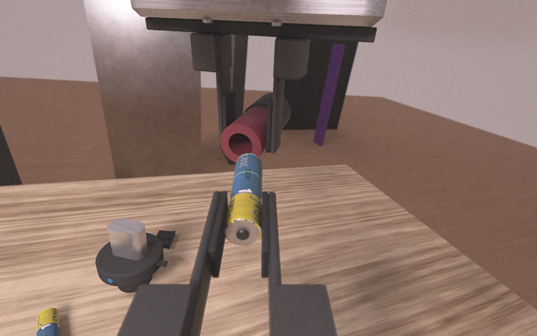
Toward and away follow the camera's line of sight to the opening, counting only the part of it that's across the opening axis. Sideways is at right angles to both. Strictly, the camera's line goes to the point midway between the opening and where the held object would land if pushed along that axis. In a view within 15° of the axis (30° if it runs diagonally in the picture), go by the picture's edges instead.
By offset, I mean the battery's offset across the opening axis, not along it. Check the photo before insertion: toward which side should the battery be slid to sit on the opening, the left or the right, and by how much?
The left, 11 mm

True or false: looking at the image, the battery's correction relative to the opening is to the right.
False

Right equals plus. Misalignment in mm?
11 mm

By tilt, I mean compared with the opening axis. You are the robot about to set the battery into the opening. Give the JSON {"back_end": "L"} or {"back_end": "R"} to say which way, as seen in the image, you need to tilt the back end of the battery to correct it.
{"back_end": "L"}

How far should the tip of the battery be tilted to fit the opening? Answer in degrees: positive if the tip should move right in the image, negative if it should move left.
+15.7°

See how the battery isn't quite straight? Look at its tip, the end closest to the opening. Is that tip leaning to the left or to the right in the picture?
Left
